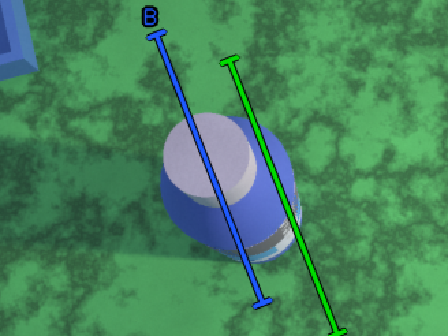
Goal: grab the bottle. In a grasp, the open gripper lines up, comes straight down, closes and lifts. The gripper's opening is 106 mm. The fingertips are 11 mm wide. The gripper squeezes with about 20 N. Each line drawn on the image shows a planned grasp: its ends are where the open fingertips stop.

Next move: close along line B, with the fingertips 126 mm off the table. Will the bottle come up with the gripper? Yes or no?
Yes
